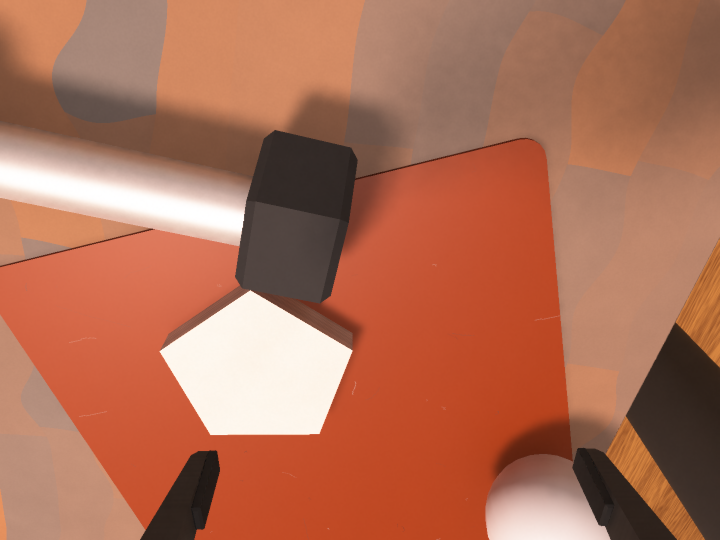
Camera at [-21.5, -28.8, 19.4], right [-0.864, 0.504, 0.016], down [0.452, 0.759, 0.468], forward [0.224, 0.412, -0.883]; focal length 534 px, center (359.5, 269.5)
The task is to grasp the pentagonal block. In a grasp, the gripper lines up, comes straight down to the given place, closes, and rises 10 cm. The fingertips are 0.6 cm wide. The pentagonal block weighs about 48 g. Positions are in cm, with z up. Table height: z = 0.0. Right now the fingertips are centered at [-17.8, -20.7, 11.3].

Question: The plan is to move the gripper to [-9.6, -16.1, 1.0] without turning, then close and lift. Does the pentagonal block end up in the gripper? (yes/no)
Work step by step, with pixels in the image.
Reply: Open fingertips: [186, 410] and [352, 410]
Their height above the table: 1.0 cm
Way in: clear.
The fingers overlap it by 0.3 cm from their tips.
Width at the pads: 5.7 cm
Once gripped, the pads press on it about 20° from head-on.
Weight: about 48 g
Center of mass: [261, 366], 2.2 cm horizontally from the middle of where it's gripped
The pads can hold that.
Answer: yes

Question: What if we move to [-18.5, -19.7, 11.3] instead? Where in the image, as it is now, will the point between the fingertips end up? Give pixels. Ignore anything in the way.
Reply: [447, 475]

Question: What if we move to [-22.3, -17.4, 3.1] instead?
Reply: [533, 287]

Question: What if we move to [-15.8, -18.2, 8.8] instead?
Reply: [369, 470]
